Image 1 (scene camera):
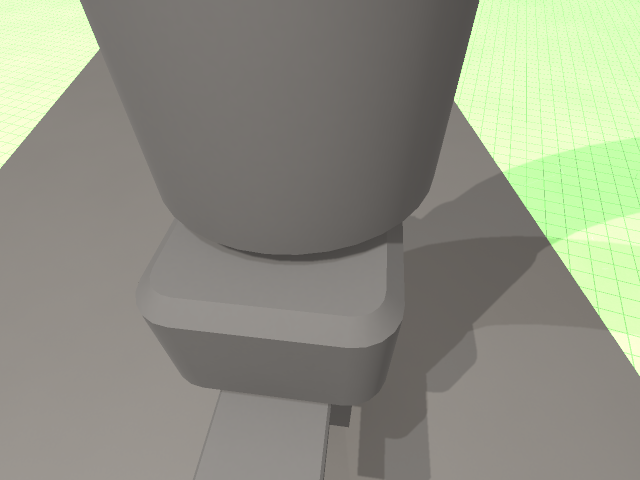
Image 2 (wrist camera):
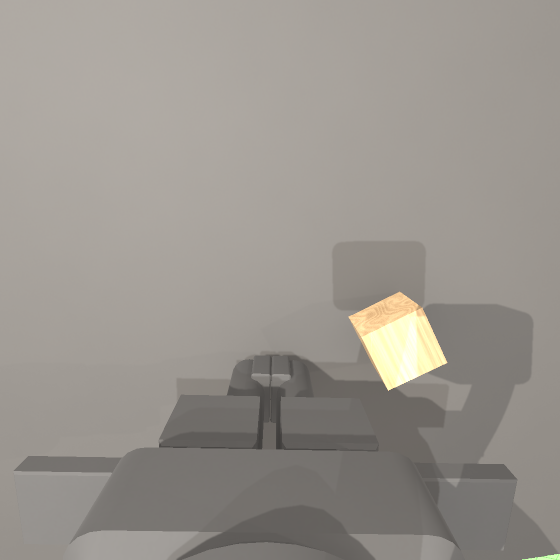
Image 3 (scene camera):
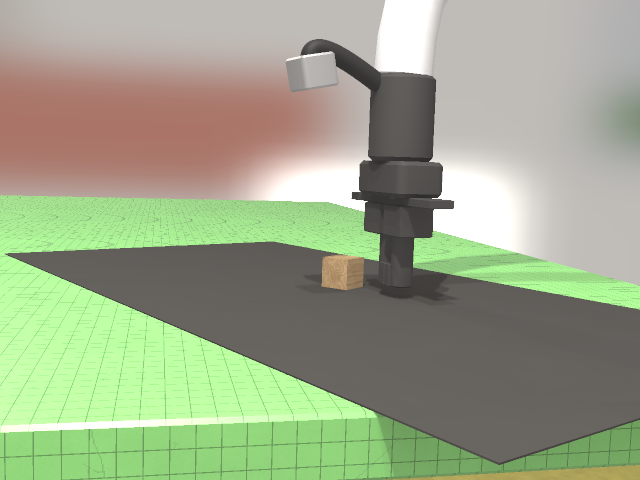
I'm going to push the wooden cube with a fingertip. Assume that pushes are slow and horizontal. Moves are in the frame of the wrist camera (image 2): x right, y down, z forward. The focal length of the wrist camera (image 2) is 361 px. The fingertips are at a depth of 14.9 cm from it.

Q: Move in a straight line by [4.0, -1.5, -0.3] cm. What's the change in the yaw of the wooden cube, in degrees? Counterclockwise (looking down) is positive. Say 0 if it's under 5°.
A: 0

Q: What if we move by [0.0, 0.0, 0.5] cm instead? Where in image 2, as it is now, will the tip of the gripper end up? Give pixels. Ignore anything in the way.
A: [271, 374]
